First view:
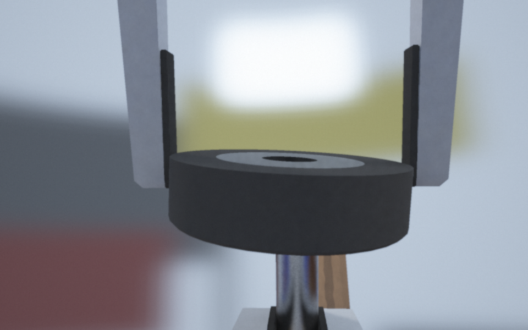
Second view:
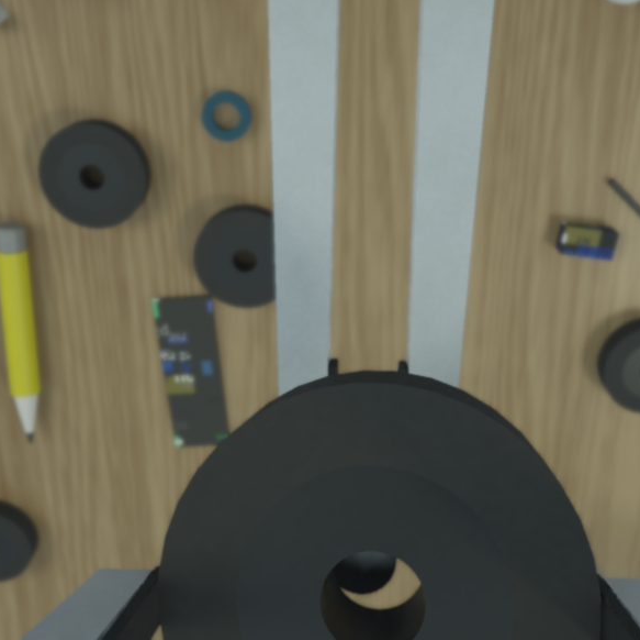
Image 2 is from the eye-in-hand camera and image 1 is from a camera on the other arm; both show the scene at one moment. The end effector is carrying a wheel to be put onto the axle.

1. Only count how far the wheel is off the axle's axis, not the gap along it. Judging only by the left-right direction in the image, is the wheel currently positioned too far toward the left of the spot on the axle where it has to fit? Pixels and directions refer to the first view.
Yes

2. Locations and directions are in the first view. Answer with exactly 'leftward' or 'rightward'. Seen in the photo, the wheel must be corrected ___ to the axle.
rightward

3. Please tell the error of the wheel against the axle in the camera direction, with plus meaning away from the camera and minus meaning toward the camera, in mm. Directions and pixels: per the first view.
-1.5 mm

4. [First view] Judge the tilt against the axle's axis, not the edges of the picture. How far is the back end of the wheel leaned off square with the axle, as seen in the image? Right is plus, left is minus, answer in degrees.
3°

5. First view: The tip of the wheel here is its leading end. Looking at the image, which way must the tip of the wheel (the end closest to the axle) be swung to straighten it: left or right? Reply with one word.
right

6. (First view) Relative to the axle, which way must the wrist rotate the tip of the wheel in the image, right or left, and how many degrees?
Right, 3 degrees
